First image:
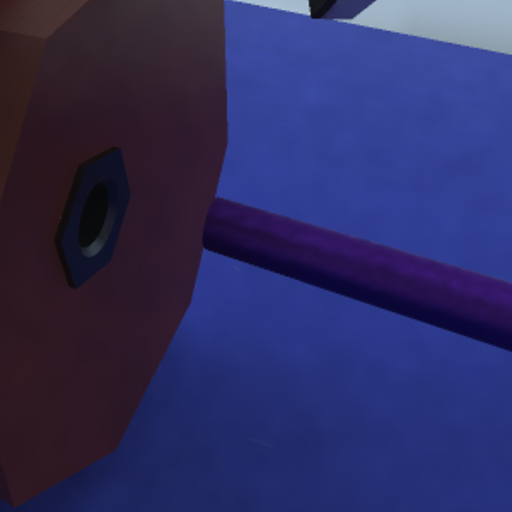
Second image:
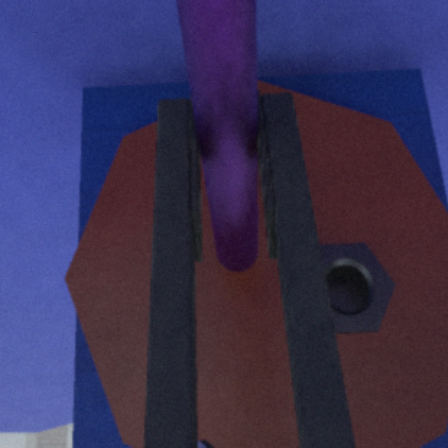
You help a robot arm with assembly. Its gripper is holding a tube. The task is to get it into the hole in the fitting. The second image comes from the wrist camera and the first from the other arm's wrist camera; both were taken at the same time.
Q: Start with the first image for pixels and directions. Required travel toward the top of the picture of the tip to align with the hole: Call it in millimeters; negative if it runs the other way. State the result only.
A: -4.9
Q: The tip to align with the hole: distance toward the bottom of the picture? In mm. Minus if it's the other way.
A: 4.9
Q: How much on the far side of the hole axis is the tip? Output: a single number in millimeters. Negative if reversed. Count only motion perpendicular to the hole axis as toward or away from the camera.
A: 28.0
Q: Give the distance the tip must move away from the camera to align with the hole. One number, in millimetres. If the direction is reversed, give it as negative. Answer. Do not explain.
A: -28.0
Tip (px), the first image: (212, 223)
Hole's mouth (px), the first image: (99, 216)
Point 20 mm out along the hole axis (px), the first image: (211, 253)
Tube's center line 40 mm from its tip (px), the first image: (442, 295)
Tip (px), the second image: (236, 250)
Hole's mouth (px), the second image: (347, 286)
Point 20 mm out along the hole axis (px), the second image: (354, 269)
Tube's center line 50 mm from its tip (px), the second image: (231, 188)
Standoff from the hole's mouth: 11.1 mm
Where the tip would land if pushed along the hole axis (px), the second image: (237, 260)
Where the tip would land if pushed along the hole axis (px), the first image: (160, 207)
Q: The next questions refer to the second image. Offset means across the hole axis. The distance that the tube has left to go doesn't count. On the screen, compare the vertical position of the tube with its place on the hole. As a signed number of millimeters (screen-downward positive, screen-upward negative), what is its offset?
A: -6.9 mm
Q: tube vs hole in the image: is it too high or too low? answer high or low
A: high
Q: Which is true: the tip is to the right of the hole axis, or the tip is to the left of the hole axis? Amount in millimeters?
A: Left, 27.6 mm
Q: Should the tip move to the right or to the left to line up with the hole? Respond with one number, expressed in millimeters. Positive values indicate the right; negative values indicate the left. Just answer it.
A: 27.6
